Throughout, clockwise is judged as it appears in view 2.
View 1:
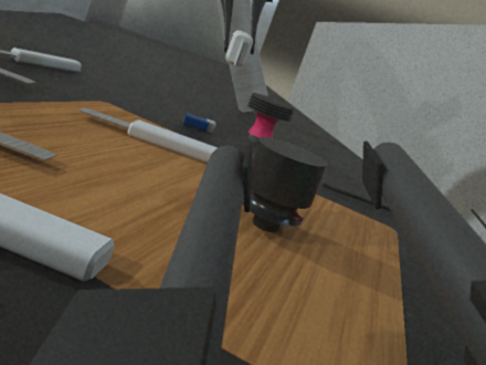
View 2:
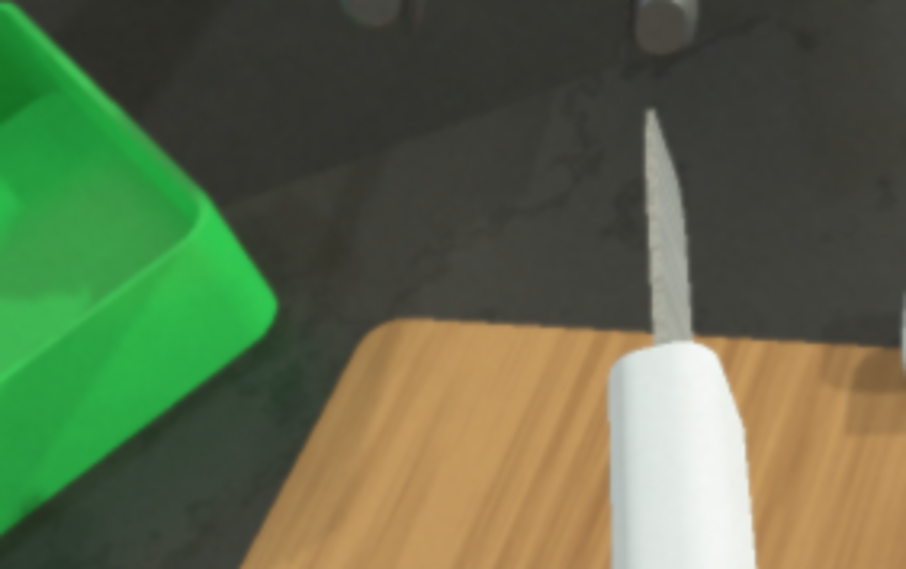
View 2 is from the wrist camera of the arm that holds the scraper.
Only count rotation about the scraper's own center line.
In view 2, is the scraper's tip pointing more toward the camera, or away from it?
away

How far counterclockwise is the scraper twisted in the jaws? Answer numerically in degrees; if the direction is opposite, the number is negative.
16
